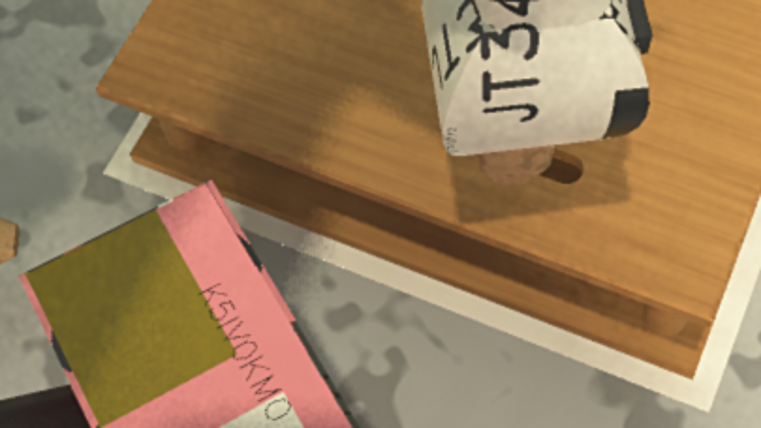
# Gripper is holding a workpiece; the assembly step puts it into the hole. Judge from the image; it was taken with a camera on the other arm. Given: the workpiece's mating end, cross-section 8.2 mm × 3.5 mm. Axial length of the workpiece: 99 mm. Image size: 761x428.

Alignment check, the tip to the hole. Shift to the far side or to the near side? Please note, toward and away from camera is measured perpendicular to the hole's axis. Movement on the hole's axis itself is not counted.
Far side

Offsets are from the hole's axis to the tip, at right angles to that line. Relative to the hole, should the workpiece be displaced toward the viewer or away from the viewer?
Away from the viewer

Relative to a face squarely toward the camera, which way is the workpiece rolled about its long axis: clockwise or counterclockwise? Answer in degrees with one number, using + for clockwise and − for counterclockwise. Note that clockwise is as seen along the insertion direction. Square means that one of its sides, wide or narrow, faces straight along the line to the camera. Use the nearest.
-16

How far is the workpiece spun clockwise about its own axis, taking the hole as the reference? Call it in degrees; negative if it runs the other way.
-32

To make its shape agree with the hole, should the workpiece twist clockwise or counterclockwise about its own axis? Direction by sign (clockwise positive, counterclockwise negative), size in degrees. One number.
32

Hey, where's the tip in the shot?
(512, 177)

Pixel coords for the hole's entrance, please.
(547, 161)

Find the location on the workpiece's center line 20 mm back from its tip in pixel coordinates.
(524, 85)

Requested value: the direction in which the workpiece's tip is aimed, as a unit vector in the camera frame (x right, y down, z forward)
[-0.01, 0.50, 0.87]

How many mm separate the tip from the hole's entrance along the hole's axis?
3.0 mm

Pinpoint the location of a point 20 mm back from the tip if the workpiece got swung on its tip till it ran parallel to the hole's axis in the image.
(511, 85)

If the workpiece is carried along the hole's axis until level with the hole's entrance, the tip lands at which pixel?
(512, 188)

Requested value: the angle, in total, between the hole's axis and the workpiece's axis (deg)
4
